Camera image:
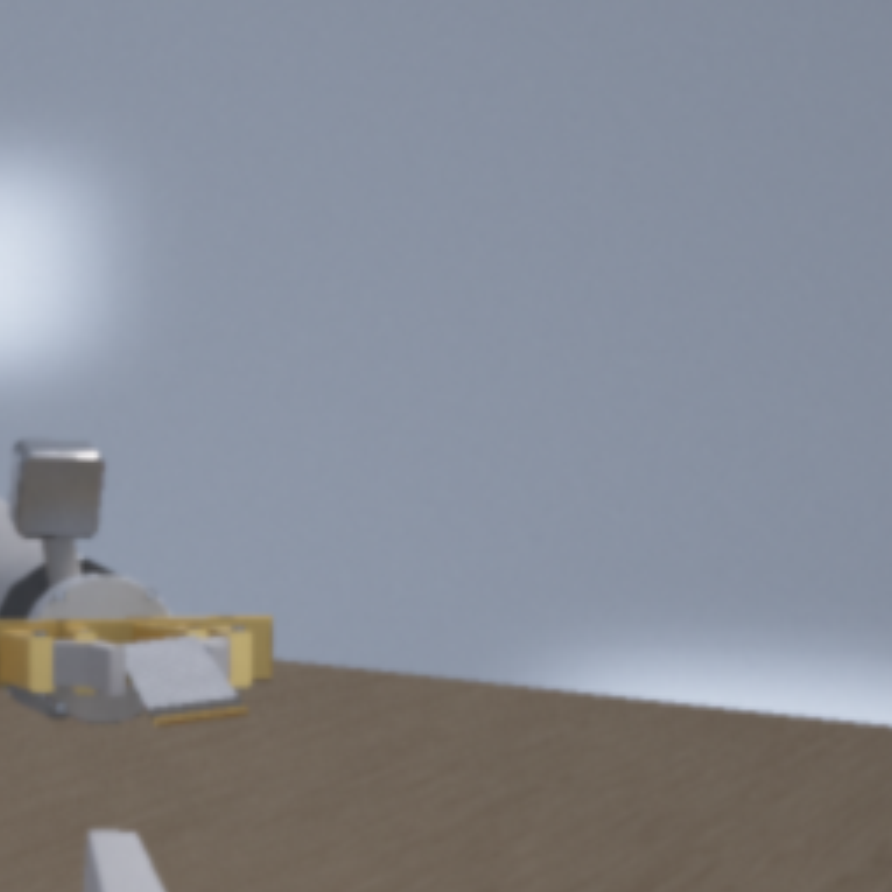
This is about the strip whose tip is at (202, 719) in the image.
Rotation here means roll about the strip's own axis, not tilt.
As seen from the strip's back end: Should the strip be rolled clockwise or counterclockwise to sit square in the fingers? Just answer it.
Counterclockwise

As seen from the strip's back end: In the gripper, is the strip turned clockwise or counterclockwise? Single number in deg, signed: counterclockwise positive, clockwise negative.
-6
